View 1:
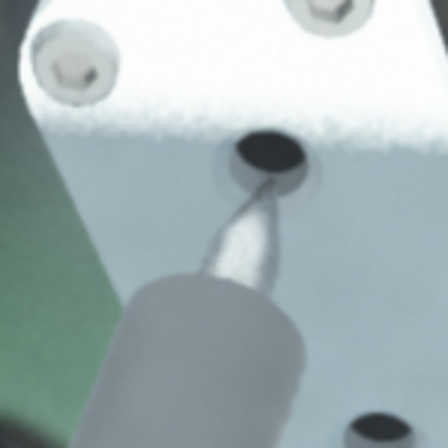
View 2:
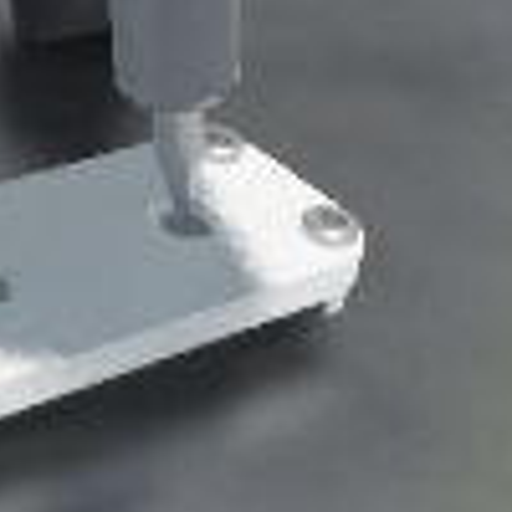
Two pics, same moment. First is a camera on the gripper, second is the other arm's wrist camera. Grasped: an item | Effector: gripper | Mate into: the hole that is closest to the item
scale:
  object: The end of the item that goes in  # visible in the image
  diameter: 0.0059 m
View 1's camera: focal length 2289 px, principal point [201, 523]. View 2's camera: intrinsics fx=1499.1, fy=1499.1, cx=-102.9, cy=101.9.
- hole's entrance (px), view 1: [266, 173]
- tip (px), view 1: [271, 181]
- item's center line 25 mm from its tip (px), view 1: [190, 407]
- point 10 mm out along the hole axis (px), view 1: [253, 244]
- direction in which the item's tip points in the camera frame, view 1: [0.25, -0.75, 0.61]
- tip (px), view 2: [182, 218]
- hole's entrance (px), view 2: [185, 217]
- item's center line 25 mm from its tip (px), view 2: [174, 26]
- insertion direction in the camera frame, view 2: [-0.06, 0.87, 0.49]
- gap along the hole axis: 0 mm
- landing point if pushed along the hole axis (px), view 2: [181, 219]
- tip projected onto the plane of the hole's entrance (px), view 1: [271, 179]
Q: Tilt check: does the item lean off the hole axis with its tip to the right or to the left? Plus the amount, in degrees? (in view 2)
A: right, 11°
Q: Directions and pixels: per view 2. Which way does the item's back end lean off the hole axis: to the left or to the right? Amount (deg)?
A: left, 11°
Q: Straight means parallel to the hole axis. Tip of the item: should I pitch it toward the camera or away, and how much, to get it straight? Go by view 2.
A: Away, 3°
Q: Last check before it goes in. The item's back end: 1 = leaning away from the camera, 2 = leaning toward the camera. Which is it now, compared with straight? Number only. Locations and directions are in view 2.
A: 1
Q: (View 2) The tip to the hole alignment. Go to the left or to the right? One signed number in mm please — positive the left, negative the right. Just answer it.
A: 0
